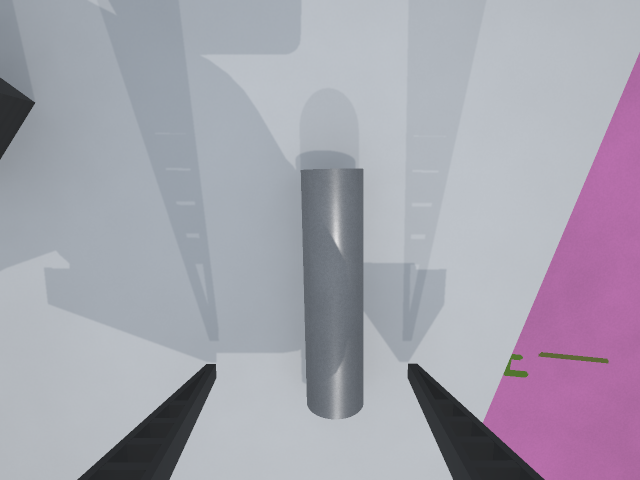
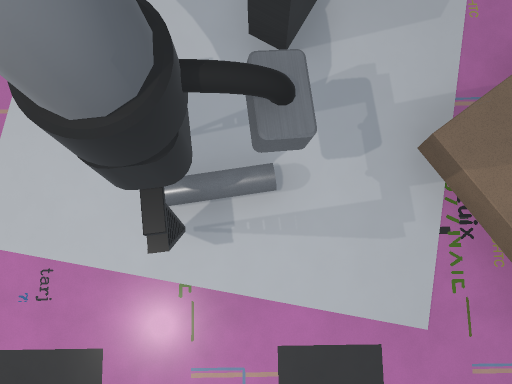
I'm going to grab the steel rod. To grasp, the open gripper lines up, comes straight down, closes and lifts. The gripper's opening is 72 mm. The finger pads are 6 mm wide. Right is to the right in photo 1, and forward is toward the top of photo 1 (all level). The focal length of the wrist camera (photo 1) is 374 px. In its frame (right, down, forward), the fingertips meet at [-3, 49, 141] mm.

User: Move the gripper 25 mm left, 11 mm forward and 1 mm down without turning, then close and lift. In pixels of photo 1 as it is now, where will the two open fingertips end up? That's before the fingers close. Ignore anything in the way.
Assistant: [148, 342] and [342, 342]

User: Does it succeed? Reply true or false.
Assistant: false

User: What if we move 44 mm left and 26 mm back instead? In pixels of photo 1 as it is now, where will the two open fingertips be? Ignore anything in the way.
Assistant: [104, 436] and [292, 435]
